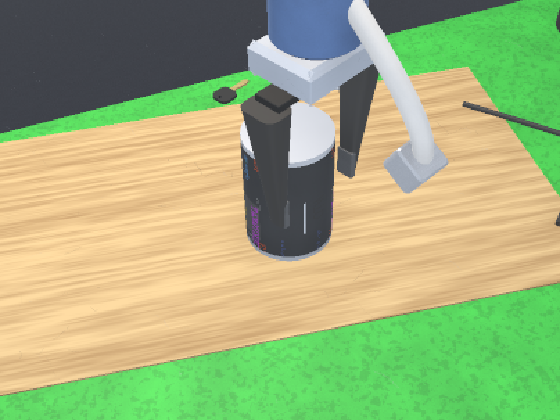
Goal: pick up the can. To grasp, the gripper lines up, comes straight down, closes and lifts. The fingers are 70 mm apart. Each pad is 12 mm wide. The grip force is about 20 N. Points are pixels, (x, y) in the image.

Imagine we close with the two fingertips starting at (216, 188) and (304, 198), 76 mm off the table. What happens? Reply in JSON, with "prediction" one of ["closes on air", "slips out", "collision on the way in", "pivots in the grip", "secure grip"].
{"prediction": "collision on the way in"}
